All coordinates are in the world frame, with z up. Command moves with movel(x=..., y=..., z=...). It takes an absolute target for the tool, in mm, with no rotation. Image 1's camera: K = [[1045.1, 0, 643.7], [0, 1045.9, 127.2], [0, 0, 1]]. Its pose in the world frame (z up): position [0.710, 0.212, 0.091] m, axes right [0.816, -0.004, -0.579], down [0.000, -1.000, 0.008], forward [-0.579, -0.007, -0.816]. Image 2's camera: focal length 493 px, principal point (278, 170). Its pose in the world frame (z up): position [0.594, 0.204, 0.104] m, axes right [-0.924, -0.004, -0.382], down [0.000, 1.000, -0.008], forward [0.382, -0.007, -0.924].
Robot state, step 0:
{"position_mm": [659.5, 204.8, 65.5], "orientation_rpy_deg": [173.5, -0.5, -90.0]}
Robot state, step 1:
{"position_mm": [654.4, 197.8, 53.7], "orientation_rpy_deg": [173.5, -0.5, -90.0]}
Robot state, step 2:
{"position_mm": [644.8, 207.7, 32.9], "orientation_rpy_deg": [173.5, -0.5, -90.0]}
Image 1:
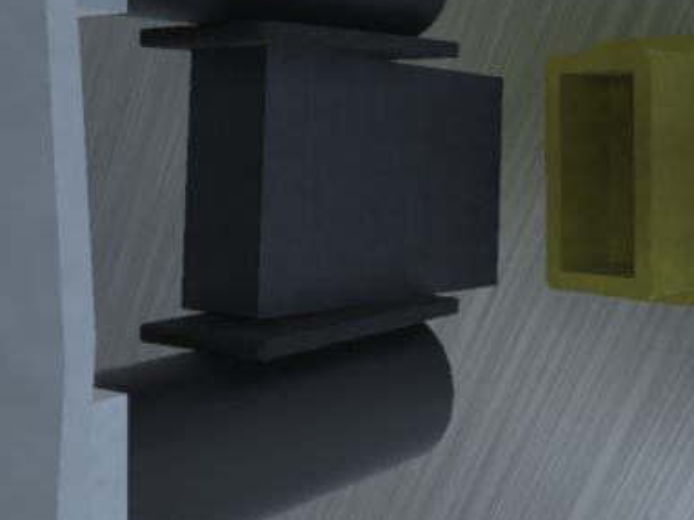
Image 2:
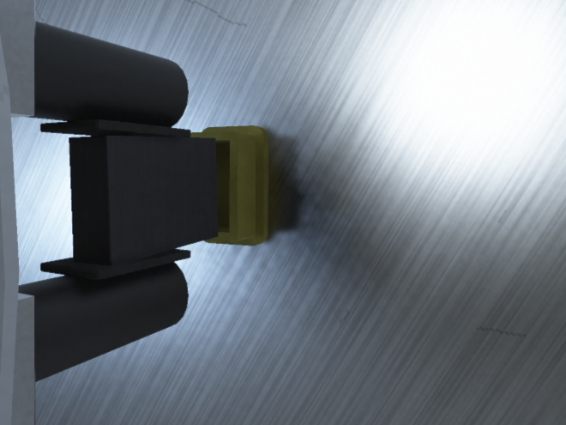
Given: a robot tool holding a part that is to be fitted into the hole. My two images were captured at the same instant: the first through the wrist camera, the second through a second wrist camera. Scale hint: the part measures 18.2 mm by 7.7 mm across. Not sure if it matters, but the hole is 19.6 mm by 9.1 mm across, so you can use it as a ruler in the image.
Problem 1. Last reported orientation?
[173.5, -0.5, -90.0]
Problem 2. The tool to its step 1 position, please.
movel(x=654.4, y=197.8, z=53.7)
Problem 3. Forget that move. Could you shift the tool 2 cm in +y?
movel(x=644.8, y=227.7, z=32.9)
